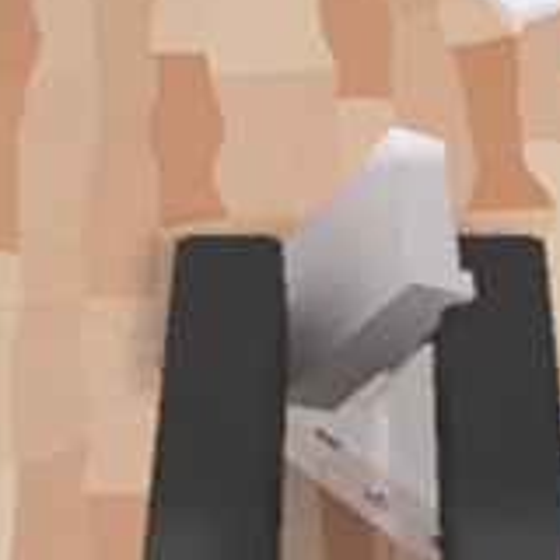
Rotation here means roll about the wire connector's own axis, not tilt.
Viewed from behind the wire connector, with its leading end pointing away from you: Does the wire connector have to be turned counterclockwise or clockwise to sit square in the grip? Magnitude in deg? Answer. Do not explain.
Counterclockwise, 30°
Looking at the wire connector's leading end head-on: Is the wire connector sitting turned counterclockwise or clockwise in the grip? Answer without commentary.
Counterclockwise
